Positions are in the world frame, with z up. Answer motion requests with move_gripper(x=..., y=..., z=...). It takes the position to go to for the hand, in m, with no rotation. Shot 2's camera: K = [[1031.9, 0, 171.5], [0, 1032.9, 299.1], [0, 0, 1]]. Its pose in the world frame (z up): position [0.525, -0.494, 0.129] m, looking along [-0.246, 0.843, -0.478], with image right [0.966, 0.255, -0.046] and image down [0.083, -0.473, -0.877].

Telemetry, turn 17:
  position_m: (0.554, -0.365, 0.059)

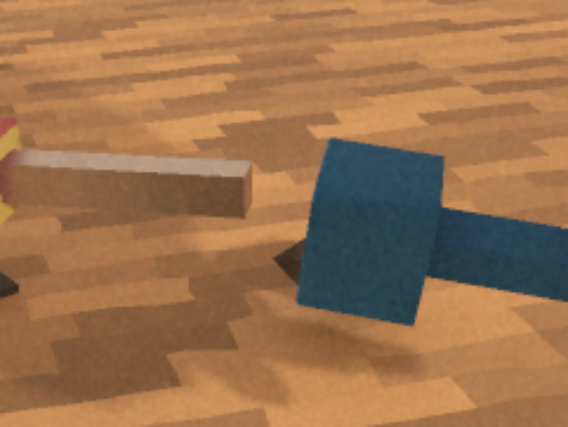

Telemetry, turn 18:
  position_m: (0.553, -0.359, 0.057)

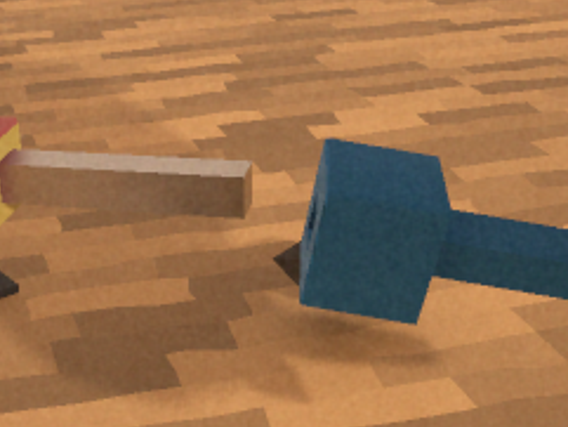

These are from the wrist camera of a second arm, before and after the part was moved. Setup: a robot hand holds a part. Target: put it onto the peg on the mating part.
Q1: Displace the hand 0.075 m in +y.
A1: move_gripper(x=0.553, y=-0.284, z=0.057)
